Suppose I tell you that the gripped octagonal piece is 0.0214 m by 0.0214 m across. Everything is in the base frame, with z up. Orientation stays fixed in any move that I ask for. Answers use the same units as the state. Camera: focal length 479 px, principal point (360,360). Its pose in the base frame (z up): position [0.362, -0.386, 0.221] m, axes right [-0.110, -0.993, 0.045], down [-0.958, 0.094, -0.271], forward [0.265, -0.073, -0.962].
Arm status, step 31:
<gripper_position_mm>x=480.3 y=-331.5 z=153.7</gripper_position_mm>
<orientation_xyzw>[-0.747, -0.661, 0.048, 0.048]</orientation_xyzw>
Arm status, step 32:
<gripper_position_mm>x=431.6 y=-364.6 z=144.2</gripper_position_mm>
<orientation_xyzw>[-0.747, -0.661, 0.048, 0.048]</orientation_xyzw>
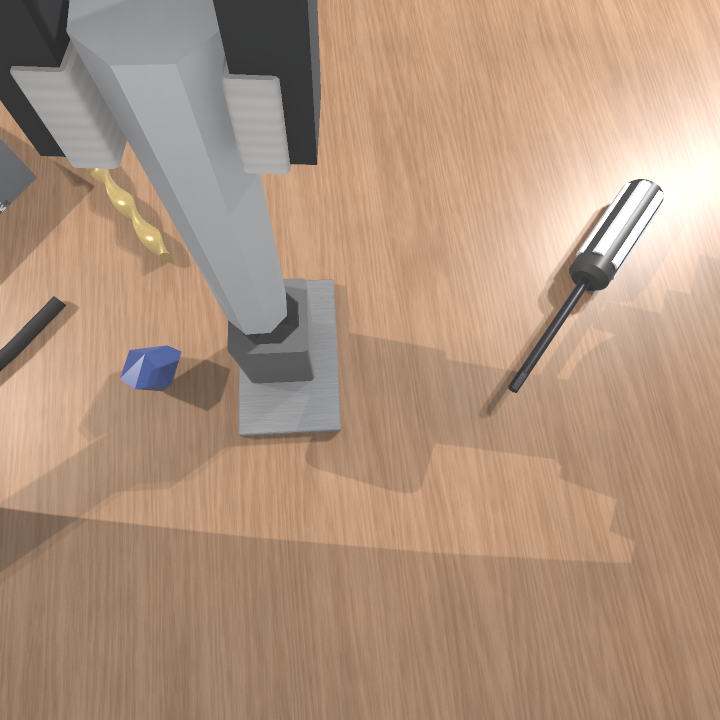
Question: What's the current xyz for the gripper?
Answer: x=431.6 y=-364.6 z=144.2

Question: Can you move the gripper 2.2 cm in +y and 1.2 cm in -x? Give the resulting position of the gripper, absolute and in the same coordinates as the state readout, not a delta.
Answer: x=419.6 y=-342.6 z=144.2

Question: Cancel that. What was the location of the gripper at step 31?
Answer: x=480.3 y=-331.5 z=153.7
